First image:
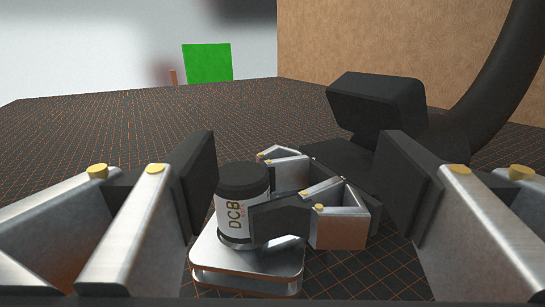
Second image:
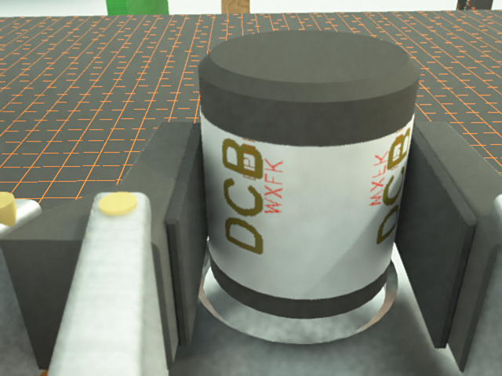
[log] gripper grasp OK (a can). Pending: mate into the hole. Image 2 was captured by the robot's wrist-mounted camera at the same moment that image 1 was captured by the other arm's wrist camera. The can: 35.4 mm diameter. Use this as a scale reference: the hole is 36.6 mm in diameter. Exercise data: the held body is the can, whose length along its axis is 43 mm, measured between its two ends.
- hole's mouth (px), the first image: (246, 227)
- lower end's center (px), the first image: (244, 226)
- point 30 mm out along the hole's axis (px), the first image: (243, 190)
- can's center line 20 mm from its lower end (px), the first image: (242, 202)
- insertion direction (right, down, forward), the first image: [0.02, 0.90, 0.44]
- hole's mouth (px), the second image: (293, 267)
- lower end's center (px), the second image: (297, 263)
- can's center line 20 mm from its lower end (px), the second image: (301, 176)
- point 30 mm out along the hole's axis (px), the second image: (299, 128)
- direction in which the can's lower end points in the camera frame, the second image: [0.01, 0.87, 0.49]
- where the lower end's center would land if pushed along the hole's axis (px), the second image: (297, 264)
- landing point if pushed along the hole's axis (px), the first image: (244, 227)

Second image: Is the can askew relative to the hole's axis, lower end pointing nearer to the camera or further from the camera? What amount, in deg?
0°

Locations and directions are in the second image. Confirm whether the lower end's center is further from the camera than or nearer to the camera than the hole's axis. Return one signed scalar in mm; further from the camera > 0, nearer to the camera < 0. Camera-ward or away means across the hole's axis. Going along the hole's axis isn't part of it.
1.0

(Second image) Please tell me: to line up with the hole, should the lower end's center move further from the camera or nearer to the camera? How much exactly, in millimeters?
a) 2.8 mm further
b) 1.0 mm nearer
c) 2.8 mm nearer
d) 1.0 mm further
b
